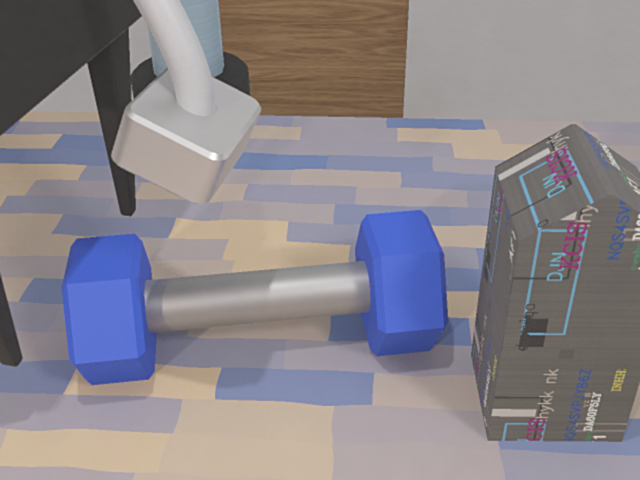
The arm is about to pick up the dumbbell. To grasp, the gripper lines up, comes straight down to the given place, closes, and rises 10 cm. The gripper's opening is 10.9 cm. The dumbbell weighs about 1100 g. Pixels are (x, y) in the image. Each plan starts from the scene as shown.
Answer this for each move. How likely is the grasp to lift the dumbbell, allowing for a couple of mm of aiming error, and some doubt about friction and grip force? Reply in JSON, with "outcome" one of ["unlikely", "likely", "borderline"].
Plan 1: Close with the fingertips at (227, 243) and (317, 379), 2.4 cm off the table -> {"outcome": "borderline"}
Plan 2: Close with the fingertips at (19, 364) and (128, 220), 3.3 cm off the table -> {"outcome": "unlikely"}
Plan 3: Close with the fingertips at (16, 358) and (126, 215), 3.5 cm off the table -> {"outcome": "unlikely"}
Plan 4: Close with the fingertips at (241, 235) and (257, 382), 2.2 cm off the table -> {"outcome": "likely"}
